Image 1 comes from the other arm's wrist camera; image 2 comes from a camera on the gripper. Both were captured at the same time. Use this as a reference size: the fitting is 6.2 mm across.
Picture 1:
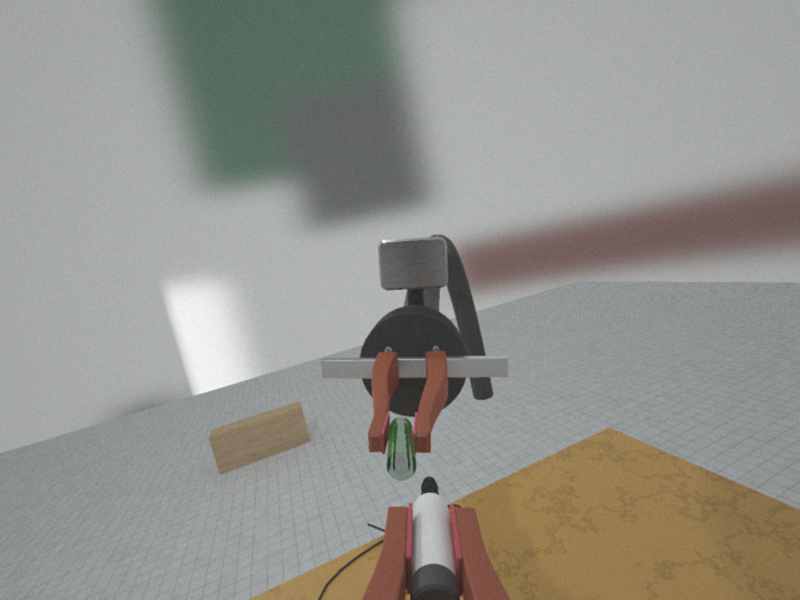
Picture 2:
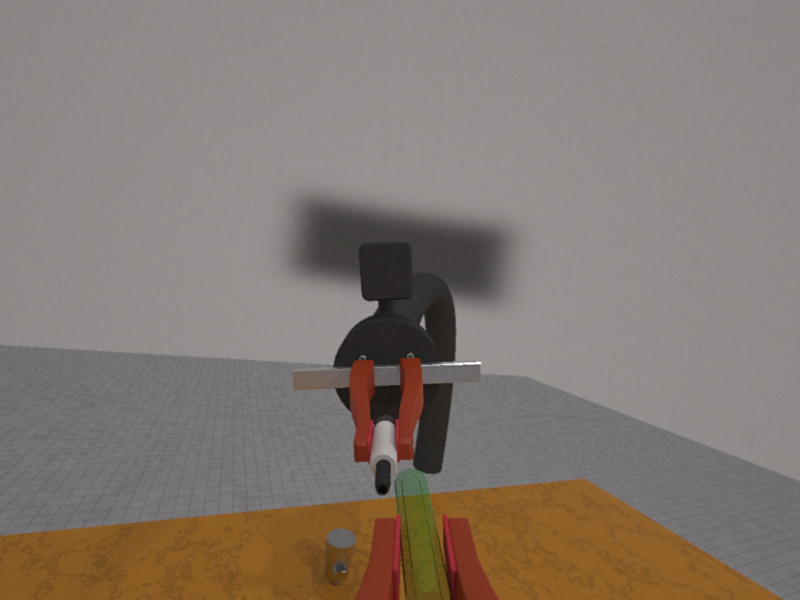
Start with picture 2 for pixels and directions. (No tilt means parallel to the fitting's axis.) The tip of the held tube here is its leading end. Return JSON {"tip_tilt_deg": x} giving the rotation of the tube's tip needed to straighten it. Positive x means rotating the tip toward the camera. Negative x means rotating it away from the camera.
{"tip_tilt_deg": -5.2}

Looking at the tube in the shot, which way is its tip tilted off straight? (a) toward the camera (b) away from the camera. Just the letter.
a

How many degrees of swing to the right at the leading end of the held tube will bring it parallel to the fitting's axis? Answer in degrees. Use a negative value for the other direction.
+3.3

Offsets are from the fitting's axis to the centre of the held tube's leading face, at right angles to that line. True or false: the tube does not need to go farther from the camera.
False

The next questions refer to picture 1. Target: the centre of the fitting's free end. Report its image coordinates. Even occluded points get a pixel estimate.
(429, 482)

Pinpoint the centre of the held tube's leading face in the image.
(401, 465)

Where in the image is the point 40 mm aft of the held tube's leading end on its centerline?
(401, 431)

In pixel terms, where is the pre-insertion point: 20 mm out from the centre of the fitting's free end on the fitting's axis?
(428, 456)

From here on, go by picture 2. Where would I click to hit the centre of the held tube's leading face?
(410, 482)

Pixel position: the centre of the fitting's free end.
(382, 489)

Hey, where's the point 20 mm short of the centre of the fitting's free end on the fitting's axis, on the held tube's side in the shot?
(380, 529)

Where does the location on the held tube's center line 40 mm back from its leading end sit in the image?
(427, 591)

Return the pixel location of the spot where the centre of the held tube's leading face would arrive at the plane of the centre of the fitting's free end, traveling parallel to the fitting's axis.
(410, 476)

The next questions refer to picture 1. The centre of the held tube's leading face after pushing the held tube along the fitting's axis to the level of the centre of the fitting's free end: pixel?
(401, 470)
